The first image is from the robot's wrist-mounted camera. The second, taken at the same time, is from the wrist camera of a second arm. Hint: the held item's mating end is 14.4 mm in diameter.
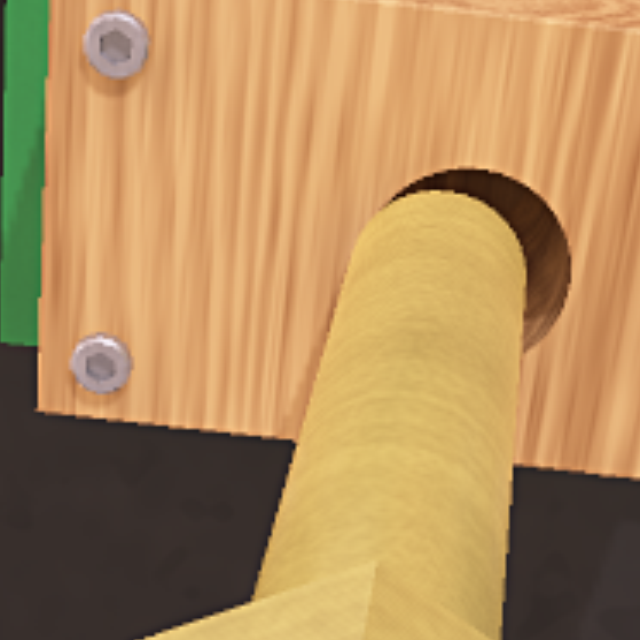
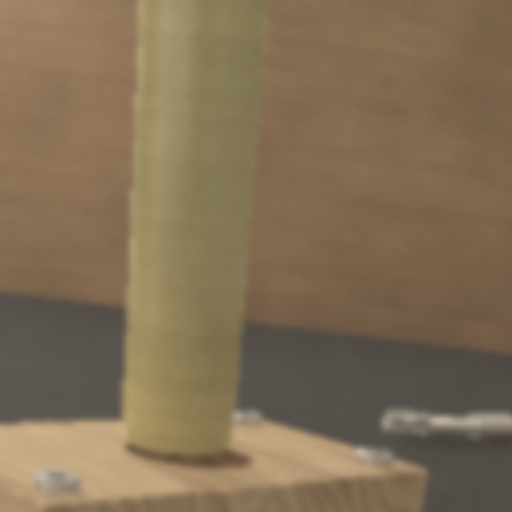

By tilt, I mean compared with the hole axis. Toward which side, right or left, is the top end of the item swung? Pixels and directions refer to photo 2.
left

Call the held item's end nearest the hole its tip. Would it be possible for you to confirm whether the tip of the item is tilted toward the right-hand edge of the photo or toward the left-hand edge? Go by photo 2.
It is tilted toward the right-hand edge.

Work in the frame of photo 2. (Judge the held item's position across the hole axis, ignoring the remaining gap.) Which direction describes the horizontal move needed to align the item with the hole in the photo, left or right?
Right

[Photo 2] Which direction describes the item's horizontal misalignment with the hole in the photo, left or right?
Left

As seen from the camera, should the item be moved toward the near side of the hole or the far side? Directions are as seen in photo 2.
far

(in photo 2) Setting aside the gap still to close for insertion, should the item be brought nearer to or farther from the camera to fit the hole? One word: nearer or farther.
farther

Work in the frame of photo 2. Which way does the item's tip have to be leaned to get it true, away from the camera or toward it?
Toward

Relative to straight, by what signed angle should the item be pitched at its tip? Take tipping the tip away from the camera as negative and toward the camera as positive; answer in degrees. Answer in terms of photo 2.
+4°
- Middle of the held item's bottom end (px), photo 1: [437, 277]
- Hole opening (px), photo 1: [464, 273]
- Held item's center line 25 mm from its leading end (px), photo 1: [414, 405]
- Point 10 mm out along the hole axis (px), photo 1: [467, 317]
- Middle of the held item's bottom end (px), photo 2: [177, 438]
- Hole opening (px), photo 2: [189, 453]
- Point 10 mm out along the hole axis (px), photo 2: [197, 376]
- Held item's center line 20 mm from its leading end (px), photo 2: [187, 278]
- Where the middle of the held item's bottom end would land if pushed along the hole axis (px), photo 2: [176, 454]
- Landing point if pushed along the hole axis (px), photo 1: [437, 269]
